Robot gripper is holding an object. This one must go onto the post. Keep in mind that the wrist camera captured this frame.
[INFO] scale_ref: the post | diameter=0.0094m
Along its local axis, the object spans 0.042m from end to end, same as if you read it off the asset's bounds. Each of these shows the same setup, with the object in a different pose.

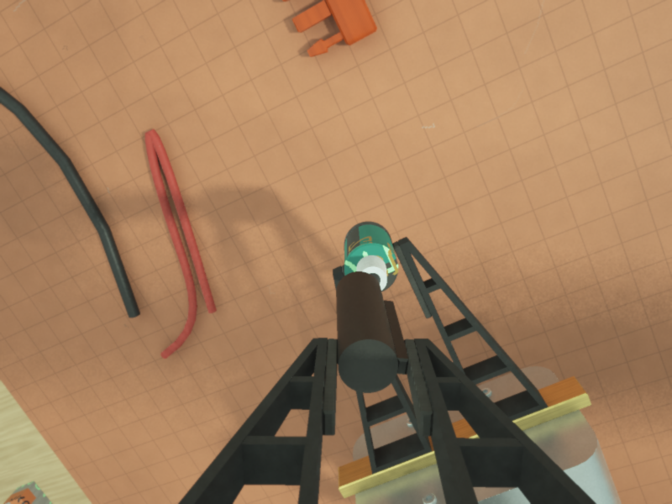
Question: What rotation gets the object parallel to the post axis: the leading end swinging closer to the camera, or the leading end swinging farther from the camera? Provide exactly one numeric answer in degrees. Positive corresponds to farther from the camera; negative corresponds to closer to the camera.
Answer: 1

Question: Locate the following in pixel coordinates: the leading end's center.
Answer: (358, 292)

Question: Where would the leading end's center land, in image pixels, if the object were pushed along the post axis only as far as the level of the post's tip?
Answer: (358, 288)

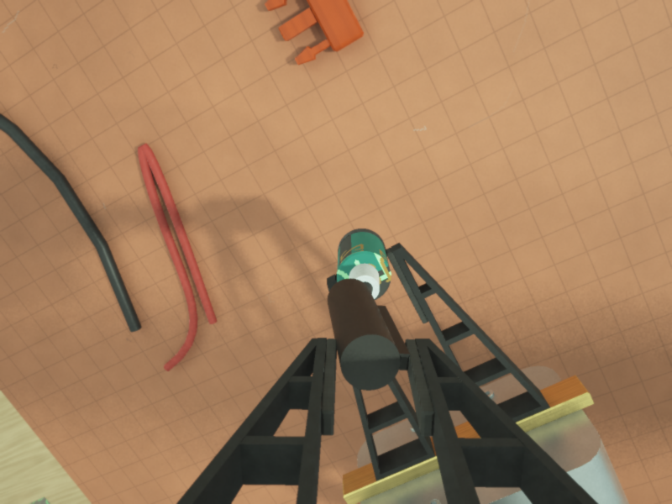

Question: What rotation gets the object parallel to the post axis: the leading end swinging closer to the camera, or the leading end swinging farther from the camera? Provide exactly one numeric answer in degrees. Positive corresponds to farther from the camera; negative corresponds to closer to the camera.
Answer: -3

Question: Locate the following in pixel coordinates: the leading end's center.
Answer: (349, 299)

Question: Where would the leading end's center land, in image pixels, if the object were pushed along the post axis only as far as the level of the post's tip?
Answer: (349, 297)

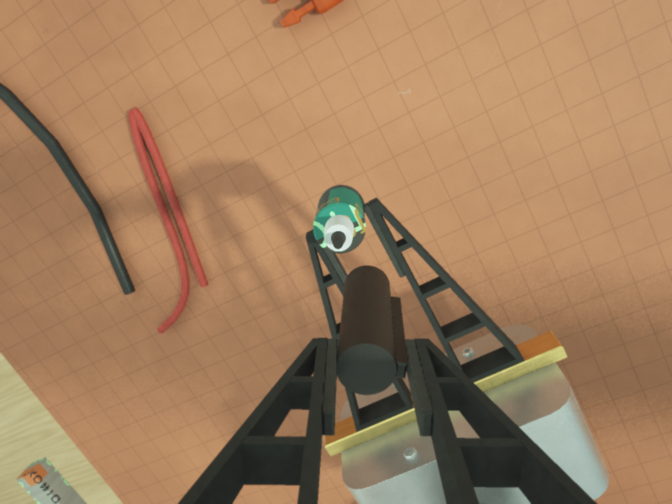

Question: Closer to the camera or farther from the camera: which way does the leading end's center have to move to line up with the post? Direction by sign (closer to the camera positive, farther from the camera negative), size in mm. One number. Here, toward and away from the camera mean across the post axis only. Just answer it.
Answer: 8.5

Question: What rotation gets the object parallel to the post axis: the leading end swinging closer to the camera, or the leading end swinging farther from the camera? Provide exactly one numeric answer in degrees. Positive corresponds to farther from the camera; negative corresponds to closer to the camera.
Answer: 3

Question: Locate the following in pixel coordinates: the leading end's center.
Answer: (367, 285)

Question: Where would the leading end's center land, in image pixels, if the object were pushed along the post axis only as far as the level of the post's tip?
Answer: (366, 272)

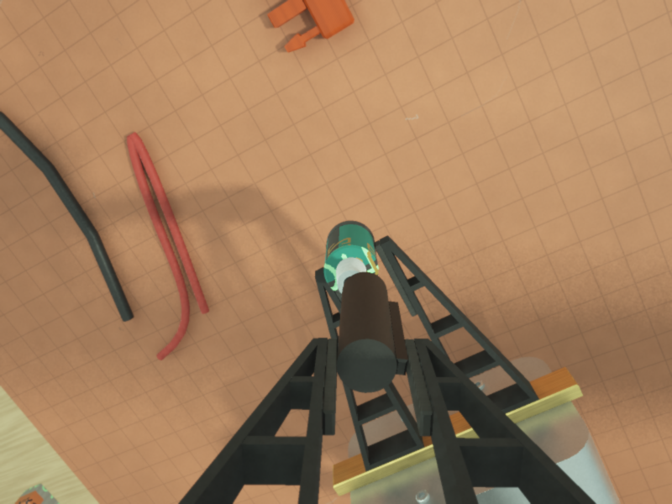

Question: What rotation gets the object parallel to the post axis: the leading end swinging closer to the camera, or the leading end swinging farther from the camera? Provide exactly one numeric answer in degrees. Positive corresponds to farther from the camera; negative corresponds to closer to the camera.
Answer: -1

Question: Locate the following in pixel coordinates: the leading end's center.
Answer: (364, 292)

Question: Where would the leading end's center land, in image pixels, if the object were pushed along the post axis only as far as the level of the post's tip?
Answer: (364, 291)

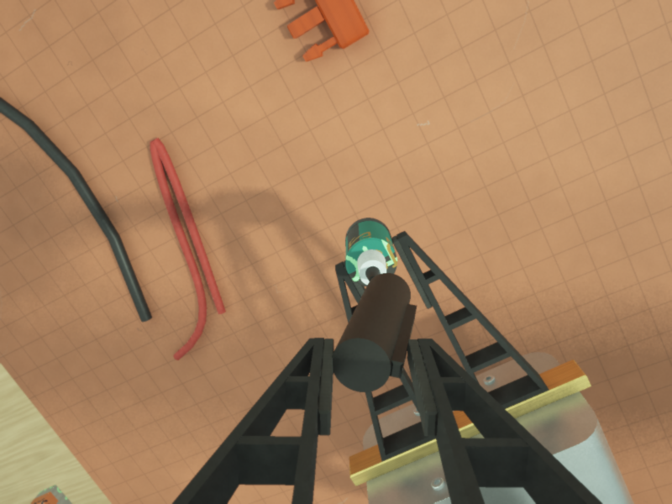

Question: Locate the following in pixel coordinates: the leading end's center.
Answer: (388, 293)

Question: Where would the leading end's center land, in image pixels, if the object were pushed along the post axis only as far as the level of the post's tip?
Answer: (385, 280)

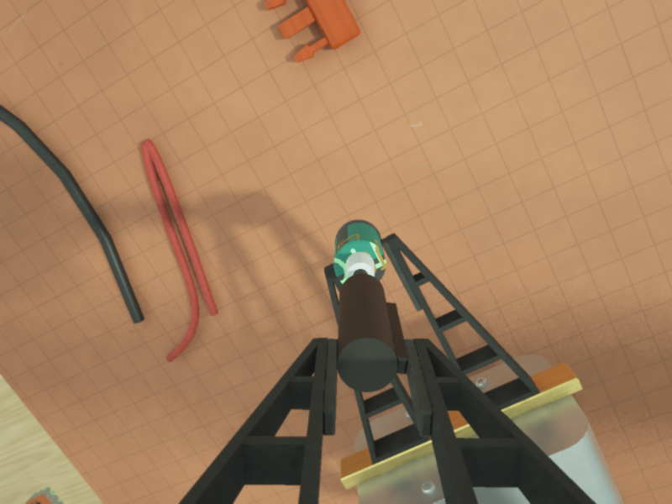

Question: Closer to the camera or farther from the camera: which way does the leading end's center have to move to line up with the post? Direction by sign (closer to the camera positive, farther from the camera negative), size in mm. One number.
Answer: 0.0

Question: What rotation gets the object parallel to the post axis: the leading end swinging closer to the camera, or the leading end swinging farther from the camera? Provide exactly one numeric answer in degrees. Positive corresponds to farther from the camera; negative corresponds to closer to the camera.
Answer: 0

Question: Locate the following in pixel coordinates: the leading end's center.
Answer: (362, 294)

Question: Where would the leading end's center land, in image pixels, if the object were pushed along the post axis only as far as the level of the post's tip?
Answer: (361, 283)

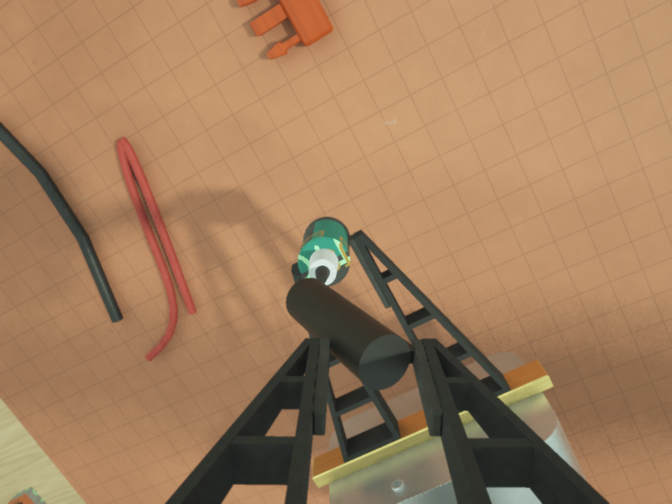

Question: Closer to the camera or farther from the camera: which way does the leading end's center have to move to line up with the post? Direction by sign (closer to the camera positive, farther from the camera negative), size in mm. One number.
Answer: 2.1

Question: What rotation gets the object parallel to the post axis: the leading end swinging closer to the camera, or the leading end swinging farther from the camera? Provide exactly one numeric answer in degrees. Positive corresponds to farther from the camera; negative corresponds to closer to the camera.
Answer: -5

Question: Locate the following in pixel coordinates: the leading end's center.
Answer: (306, 299)

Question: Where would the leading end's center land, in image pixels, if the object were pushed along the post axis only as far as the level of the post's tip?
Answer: (309, 284)

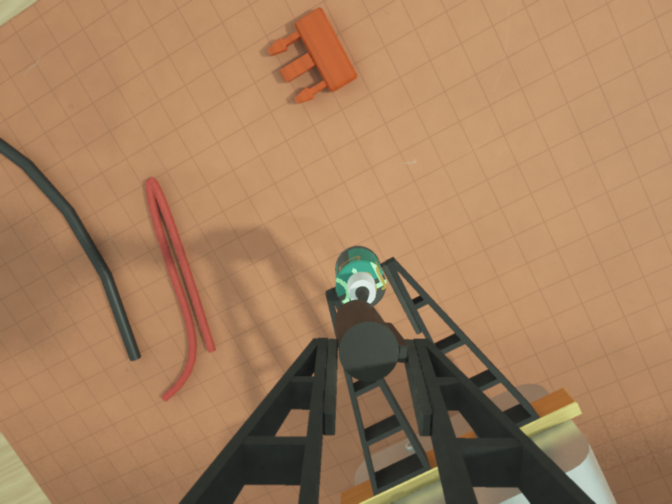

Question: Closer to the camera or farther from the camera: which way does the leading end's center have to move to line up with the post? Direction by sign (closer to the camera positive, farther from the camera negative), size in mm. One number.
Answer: 2.9

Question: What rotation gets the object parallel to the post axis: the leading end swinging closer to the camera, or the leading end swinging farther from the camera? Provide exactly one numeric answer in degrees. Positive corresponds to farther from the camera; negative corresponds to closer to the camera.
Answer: -8

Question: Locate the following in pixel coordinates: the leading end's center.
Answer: (357, 321)

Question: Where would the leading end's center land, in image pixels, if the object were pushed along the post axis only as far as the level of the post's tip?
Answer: (355, 309)
